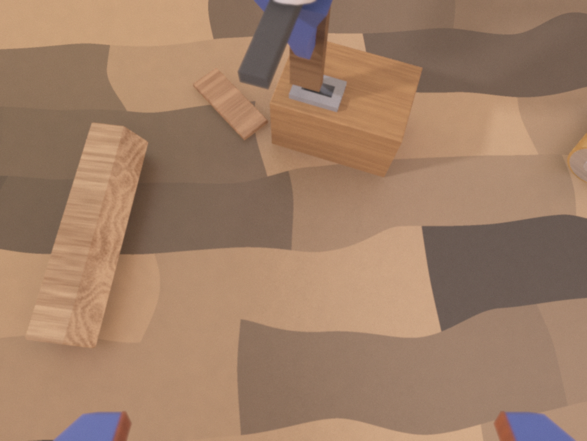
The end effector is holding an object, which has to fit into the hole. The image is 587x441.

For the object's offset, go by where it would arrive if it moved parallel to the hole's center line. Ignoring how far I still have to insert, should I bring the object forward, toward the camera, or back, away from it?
I should bring it back.

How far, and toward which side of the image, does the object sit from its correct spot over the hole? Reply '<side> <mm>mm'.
left 6.7mm
